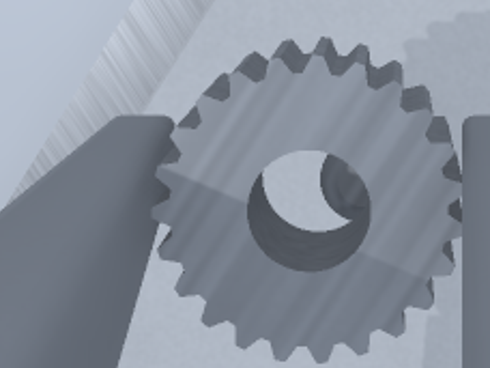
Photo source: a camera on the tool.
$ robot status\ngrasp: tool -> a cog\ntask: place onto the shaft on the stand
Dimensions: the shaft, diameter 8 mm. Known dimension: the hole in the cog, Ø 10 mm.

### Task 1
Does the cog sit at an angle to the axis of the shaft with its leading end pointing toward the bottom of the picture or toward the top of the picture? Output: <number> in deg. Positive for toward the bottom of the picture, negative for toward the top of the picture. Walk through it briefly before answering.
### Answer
Leading end at (318, 177)
10 mm back along its center line: (313, 196)
If it were straight, that would be at (308, 196)
The difference has a component of 0.0 px toward the top of the picture
At about 11.7 px/mm, that's 0.0 / 11.7 = 0.0 mm
Its back end leans asin(0.0 / 10) = 0° that way
Answer: 0
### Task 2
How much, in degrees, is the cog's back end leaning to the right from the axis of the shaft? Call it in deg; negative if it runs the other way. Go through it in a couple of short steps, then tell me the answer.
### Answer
Leading end at (318, 177)
10 mm back along its center line: (313, 196)
If it were straight, that would be at (308, 196)
The difference has a component of 4.6 px to the right
At about 11.87 px/mm, that's 4.6 / 11.87 = 0.4 mm
Its back end leans asin(0.4 / 10) = 2° that way, so its leading end points to the left
Answer: +2
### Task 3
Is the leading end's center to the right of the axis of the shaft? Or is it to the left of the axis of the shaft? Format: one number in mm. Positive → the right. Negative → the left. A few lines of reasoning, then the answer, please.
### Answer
Leading end at (318, 177), shaft at (362, 183)
Gap along the axis ≈ 1.6 mm
Pushed straight on, it lands at (319, 173)
Its miss has a component of 42.5 px to the left
Scale that way ≈ 11.0 px/mm
Offset = 42.5 / 11.0 = 3.9 mm
Answer: -3.9
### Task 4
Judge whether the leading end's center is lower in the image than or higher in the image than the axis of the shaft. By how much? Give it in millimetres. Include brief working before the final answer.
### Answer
Leading end at (318, 177), shaft at (362, 183)
Gap along the axis ≈ 1.6 mm
Pushed straight on, it lands at (319, 173)
Its miss has a component of 9.4 px toward the top of the picture
Scale that way ≈ 10.86 px/mm
Offset = 9.4 / 10.86 = 0.9 mm
Answer: 0.9 mm higher
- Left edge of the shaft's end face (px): (338, 183)
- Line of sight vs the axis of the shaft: 10°
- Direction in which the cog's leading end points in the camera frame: [-0.04, -0.14, 0.99]
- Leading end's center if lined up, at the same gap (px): (361, 186)
